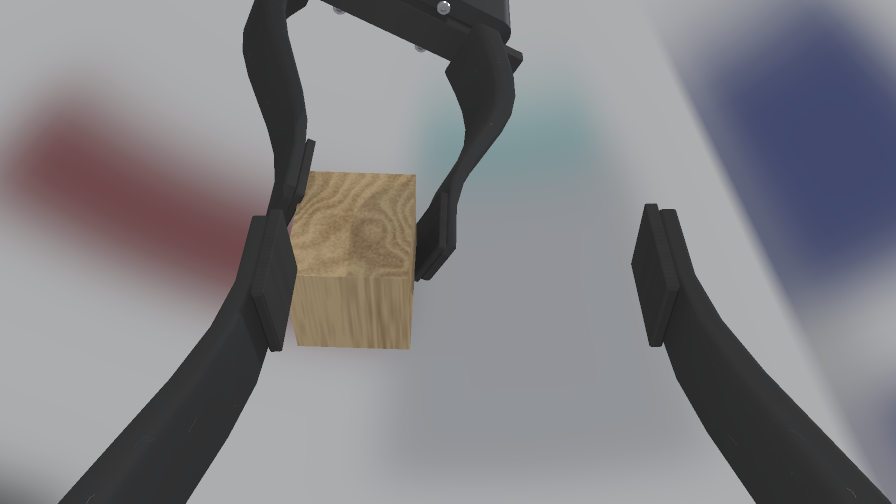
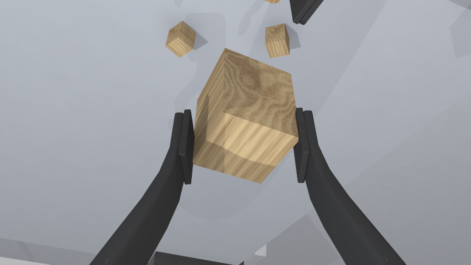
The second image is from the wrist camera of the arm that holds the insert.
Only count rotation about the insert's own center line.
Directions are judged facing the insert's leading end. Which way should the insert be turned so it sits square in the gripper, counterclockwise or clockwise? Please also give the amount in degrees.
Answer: 27 degrees clockwise
